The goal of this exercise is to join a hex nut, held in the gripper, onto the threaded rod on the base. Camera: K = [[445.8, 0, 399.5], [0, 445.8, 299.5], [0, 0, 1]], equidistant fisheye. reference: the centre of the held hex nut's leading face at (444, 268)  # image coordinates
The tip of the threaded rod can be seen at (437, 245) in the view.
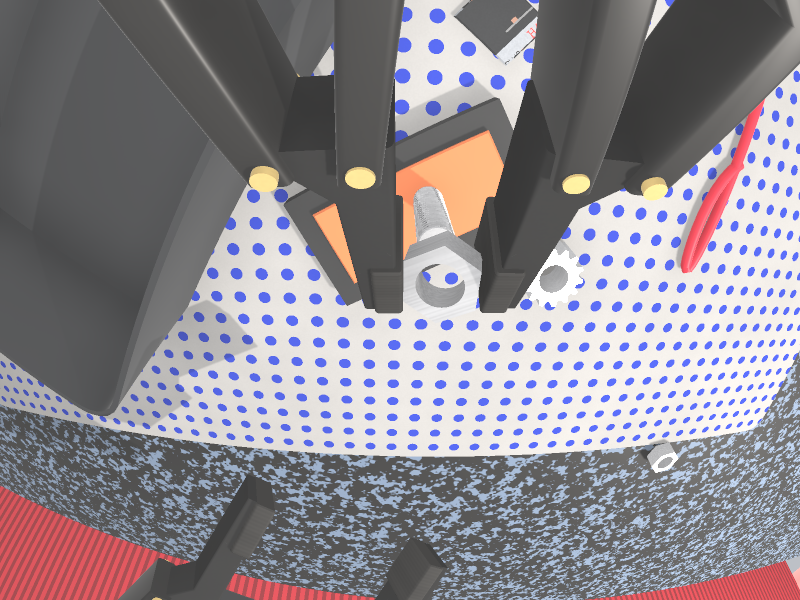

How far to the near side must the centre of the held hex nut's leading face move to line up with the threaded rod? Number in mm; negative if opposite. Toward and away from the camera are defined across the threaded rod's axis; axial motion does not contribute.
+1
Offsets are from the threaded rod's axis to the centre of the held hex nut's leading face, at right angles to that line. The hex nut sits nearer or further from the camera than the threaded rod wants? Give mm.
Further, 1 mm.
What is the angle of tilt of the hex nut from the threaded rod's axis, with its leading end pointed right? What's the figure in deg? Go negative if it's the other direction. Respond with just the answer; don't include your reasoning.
+11
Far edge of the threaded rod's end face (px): (440, 262)
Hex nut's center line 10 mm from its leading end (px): (440, 286)
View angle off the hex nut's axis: 27°
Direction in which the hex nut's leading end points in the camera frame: [0.18, -0.51, 0.84]
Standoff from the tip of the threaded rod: 14 mm
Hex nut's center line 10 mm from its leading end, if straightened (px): (447, 285)
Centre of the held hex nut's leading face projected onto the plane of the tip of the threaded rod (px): (439, 247)
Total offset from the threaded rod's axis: 1 mm
